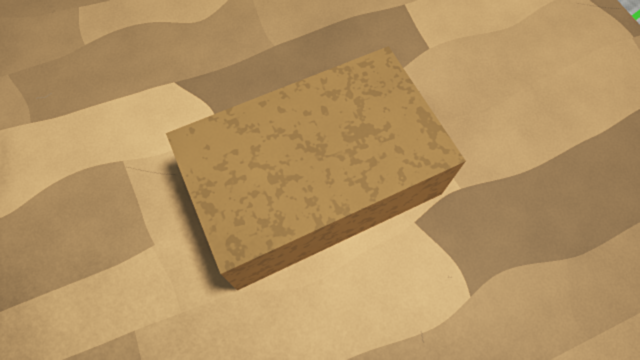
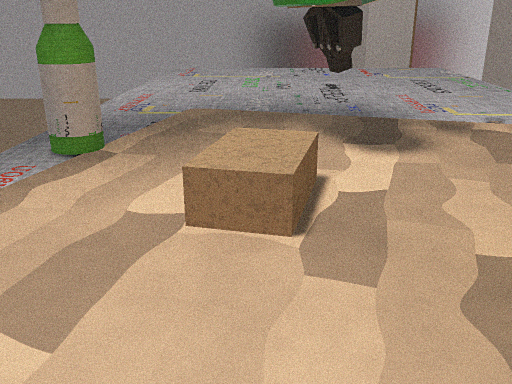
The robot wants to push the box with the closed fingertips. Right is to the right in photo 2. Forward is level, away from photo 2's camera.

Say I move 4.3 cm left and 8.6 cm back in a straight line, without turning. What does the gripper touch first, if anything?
Nothing
